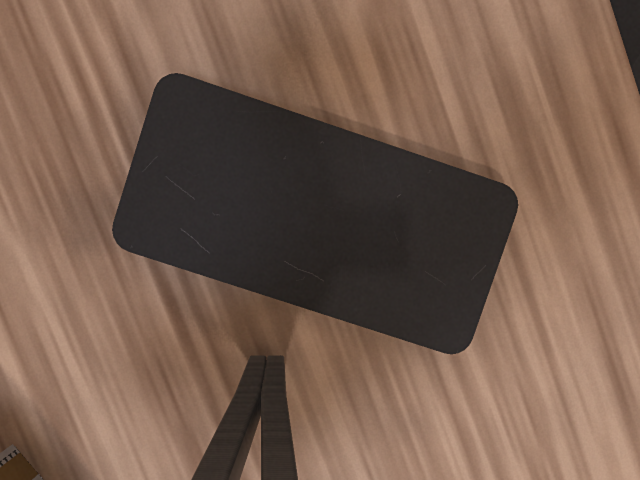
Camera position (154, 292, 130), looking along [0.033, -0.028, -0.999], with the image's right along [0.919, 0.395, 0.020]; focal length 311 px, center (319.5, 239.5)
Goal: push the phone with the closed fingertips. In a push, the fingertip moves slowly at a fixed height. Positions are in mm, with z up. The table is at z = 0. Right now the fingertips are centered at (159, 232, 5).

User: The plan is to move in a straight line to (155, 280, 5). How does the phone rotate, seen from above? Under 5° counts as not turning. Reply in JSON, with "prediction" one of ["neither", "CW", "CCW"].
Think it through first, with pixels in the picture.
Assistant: The push goes from (267, 367) to (303, 257).
In the picture, it goes mostly up.
The center of mass is at (317, 217).
The push's line passes through the center of mass.
Pushing up, through the center of mass, slides it with almost no turn.
Answer: {"prediction": "neither"}
